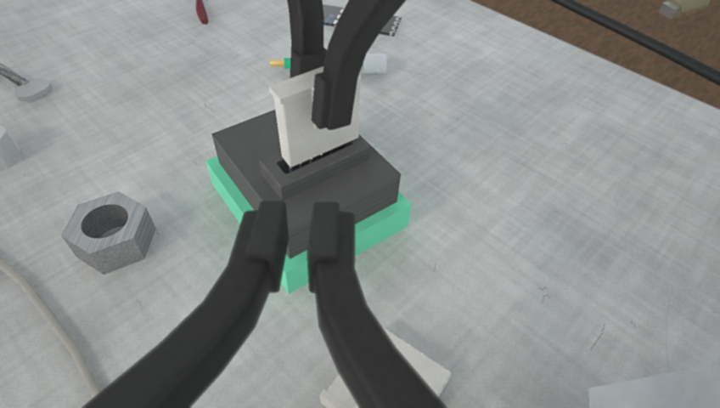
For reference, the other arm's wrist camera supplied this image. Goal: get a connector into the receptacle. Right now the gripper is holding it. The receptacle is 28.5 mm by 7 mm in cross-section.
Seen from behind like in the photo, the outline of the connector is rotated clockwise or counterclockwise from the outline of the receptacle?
clockwise

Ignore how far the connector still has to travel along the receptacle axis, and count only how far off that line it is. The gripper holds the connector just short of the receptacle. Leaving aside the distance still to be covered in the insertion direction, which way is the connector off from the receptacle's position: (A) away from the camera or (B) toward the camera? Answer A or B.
A

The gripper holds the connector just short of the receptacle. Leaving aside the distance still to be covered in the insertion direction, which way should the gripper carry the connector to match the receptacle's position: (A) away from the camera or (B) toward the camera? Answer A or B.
B

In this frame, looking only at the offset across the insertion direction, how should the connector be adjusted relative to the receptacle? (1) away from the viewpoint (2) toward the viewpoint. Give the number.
2

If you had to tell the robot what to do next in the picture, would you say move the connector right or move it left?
I'd say move it left.

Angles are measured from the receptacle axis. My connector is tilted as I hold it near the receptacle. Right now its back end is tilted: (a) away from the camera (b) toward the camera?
b

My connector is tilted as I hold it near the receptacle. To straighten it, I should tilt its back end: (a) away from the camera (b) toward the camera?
a
